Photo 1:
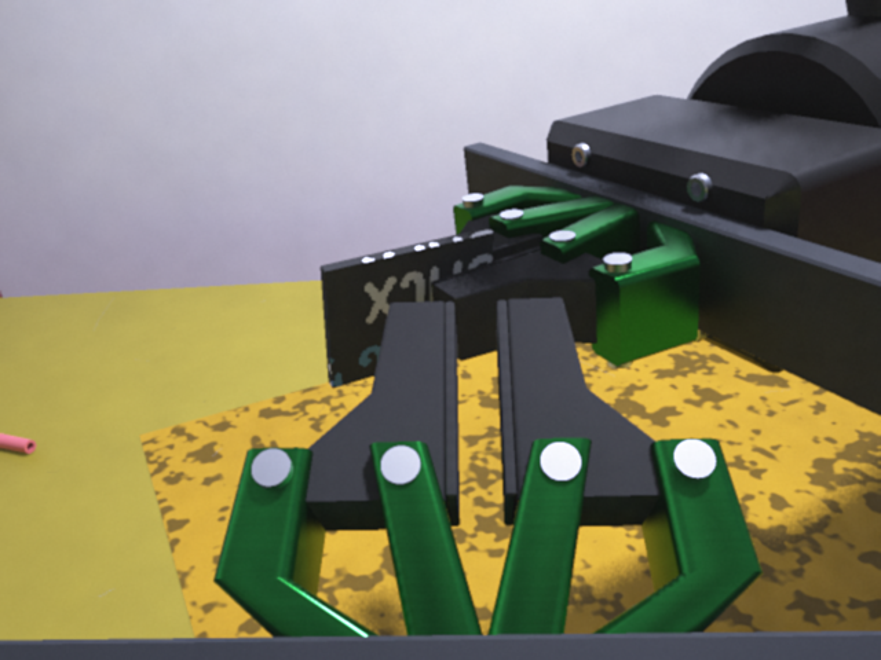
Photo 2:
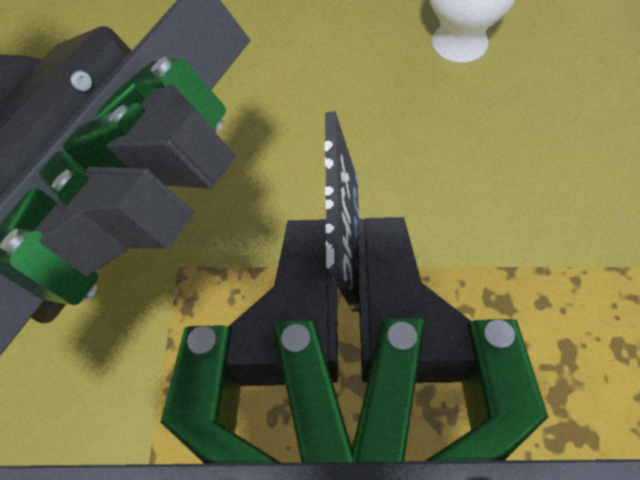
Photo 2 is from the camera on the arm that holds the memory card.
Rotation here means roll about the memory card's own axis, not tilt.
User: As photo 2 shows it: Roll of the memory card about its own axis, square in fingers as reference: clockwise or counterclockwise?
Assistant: counterclockwise

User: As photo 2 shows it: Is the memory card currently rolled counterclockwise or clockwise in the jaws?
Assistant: counterclockwise

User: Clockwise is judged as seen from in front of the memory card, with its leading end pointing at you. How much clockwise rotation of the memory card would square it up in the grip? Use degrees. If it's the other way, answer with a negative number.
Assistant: -10

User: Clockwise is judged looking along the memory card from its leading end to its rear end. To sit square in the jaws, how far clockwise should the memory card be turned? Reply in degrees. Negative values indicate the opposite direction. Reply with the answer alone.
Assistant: -10
